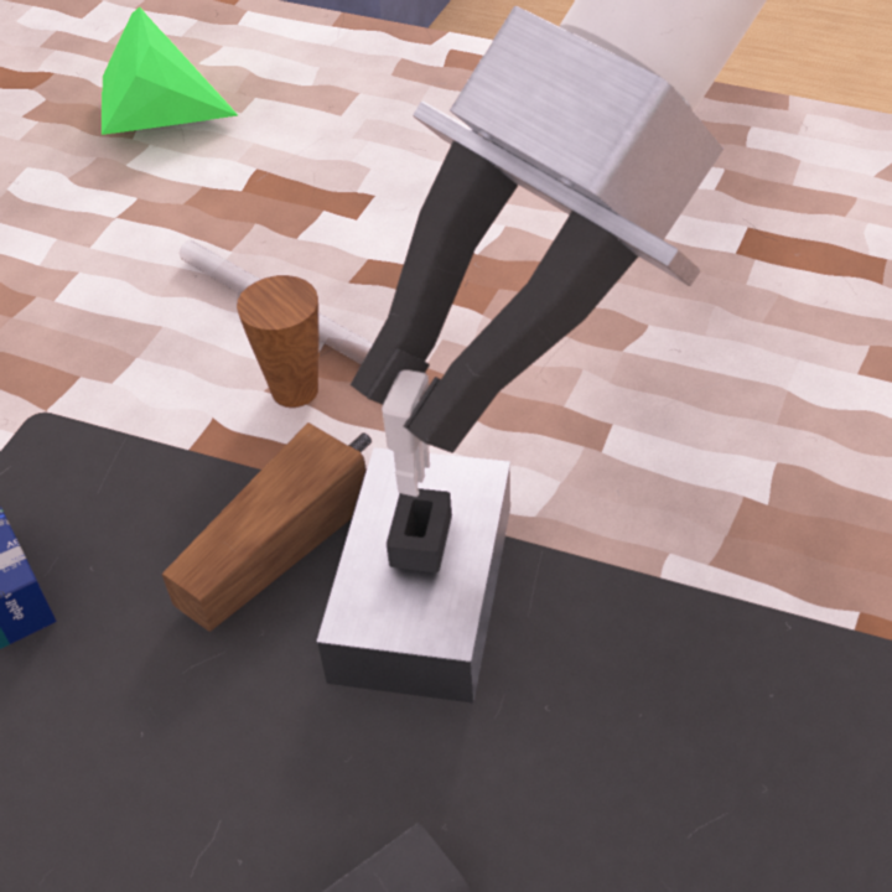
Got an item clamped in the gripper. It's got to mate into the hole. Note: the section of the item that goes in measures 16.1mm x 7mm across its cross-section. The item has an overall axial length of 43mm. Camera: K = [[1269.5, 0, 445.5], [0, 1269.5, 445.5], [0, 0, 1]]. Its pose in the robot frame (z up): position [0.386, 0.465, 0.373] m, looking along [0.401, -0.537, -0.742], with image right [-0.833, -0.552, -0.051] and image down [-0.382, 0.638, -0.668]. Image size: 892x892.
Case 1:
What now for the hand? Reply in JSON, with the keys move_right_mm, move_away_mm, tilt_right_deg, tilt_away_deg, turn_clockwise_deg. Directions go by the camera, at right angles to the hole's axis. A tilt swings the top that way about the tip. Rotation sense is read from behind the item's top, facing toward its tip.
{"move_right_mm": 0.1, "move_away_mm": 0.0, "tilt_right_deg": 0, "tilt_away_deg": 0, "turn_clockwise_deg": -7}

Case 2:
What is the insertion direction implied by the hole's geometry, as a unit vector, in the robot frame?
[0.00, 0.00, -1.00]

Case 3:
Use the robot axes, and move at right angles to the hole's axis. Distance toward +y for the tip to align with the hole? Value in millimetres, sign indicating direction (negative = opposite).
0

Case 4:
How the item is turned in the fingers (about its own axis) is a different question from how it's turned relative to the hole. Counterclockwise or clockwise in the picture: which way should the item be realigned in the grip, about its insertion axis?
clockwise

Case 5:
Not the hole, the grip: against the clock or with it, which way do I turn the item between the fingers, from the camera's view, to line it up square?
with

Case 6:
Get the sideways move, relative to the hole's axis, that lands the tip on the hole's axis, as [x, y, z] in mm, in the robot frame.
[-0.1, 0.0, 0.0]

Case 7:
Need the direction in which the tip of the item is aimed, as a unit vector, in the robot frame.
[0.00, 0.00, -1.00]

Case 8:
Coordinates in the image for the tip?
[414, 478]

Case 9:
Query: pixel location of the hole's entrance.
[418, 518]

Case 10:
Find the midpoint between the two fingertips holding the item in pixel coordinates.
[401, 418]

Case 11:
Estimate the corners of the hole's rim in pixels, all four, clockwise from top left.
[412, 499], [433, 501], [424, 538], [403, 535]

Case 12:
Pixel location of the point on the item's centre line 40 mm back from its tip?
[405, 397]

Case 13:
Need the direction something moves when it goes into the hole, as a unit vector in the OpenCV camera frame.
[0.05, 0.67, 0.74]

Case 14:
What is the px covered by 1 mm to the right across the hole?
2.8

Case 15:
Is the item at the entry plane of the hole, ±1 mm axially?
No

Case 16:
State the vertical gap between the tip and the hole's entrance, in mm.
22 mm

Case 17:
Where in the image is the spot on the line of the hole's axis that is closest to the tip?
[414, 478]

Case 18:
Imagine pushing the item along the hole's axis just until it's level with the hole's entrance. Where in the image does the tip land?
[418, 518]

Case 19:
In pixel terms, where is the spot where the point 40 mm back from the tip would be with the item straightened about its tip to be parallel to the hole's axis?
[405, 396]

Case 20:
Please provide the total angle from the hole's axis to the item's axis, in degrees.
0 deg
